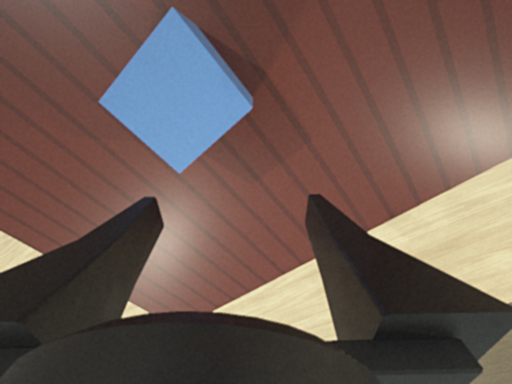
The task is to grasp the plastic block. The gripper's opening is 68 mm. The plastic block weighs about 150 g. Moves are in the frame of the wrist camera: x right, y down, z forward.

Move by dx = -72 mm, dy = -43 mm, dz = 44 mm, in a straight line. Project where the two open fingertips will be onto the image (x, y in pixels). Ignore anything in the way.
[83, 142] and [184, 140]

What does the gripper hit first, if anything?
The plastic block

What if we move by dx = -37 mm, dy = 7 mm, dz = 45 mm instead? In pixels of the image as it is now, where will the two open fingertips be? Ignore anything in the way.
[135, 215] and [235, 213]

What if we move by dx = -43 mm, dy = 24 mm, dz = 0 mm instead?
[67, 263] and [213, 261]

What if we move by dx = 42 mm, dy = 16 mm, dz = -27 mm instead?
[248, 266] and [449, 262]

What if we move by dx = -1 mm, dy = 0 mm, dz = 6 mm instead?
[163, 210] and [301, 208]

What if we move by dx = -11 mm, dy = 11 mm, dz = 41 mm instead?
[171, 222] and [275, 220]

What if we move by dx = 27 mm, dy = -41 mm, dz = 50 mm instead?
[230, 145] and [327, 144]

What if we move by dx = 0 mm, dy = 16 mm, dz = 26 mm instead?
[180, 234] and [296, 232]
